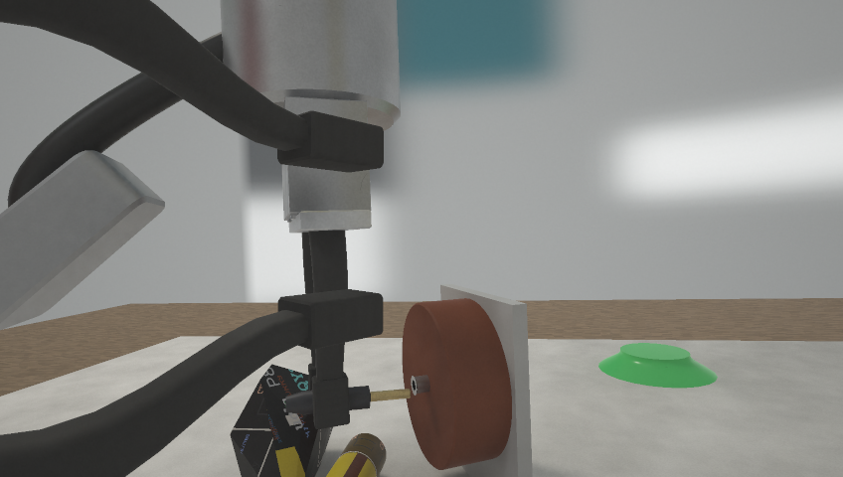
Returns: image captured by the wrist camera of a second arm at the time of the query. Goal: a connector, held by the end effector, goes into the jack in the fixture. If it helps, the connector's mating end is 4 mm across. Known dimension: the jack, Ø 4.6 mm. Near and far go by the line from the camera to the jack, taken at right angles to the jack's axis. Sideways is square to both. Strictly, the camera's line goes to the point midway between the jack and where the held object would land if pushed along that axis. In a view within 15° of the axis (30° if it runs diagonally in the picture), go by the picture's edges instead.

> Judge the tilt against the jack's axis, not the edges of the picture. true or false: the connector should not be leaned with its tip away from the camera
false
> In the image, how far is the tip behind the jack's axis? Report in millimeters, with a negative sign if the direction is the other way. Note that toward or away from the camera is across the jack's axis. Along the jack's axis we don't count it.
-6
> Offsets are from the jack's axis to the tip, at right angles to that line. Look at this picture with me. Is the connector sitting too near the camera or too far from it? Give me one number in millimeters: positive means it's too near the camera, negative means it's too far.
+6 mm
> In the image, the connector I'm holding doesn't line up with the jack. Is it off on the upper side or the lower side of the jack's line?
lower
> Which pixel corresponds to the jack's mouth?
[413, 385]
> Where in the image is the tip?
[410, 393]
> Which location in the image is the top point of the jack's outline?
[413, 380]
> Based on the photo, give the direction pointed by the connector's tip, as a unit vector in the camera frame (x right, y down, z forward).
[0.97, 0.00, 0.25]
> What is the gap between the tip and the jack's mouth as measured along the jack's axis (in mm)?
4
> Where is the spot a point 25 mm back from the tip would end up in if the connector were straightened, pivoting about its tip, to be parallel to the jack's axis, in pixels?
[352, 402]
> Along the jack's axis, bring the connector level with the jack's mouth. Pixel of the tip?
[418, 391]
